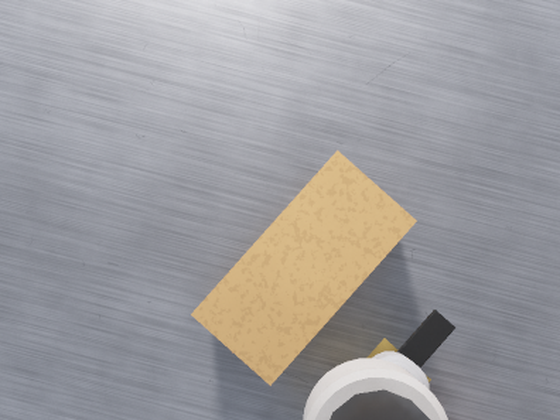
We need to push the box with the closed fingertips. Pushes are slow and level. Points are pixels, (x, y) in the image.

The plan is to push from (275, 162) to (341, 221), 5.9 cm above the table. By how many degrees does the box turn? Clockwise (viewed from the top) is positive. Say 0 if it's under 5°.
23
